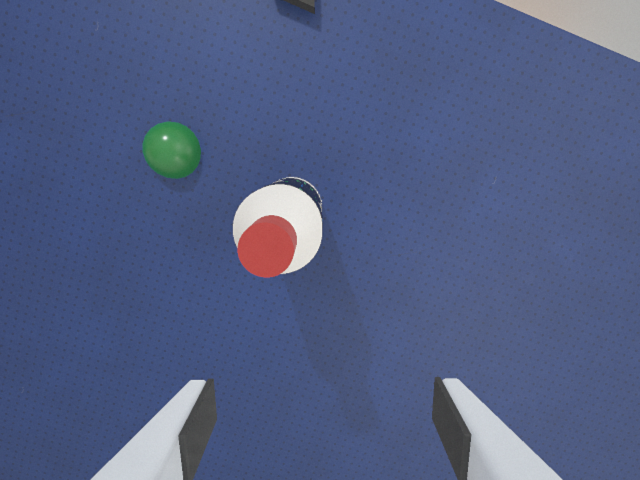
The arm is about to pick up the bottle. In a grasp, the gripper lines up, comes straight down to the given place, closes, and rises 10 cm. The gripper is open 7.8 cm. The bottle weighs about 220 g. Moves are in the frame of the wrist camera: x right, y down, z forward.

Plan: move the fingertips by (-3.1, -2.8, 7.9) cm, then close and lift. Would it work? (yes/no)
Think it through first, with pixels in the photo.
Open fingertips: (203, 289) and (337, 288)
Their height above the table: 13.4 cm
Way in: clear.
Between the pads: nothing. They close 0.7 cm to the side of it.
Answer: no

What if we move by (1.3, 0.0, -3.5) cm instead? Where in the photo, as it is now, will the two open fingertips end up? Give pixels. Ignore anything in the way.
(227, 457) and (525, 455)

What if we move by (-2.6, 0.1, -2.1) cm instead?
(108, 433) and (367, 432)

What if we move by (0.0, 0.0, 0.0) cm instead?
(216, 398) and (433, 397)

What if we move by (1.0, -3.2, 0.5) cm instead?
(247, 306) and (455, 304)
